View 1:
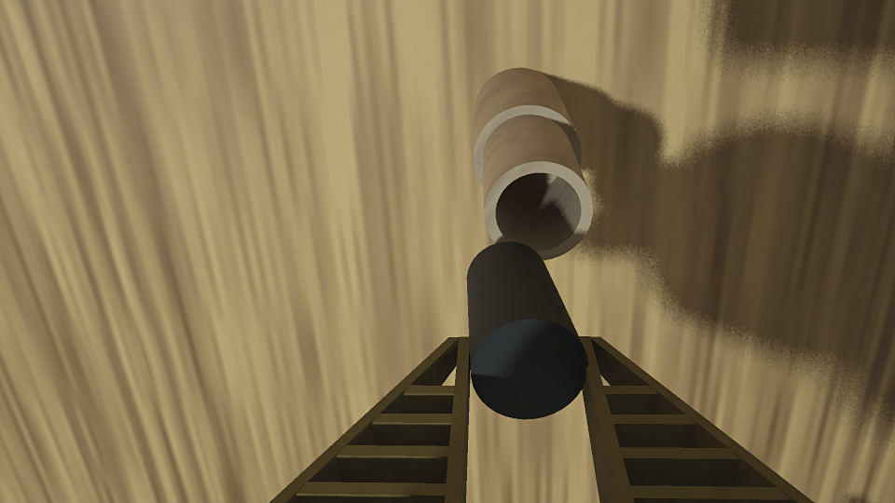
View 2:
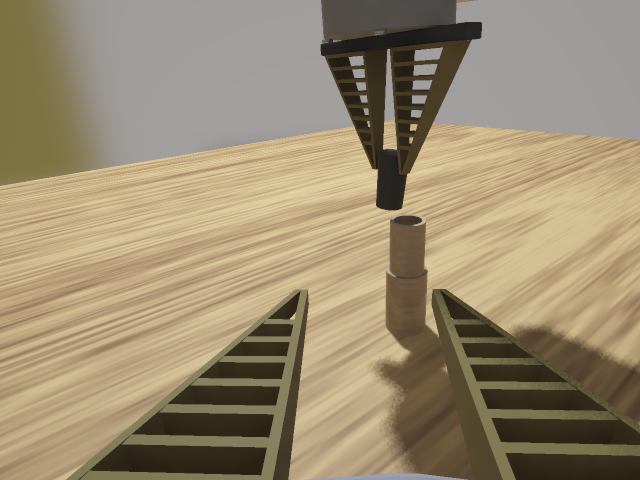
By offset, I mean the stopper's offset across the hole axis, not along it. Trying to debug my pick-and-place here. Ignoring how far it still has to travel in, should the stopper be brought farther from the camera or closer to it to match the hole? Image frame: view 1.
Closer
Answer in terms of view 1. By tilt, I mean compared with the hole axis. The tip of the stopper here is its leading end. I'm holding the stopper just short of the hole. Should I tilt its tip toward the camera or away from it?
Toward the camera.
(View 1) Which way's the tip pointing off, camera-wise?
Away from the camera.
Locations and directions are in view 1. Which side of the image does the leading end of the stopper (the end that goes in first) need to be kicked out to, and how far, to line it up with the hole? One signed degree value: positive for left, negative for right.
-4°
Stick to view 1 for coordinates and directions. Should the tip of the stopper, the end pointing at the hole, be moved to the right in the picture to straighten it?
Yes
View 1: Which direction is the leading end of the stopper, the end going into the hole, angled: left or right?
left
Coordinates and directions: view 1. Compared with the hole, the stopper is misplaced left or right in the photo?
Left
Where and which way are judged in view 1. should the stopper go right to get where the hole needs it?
yes
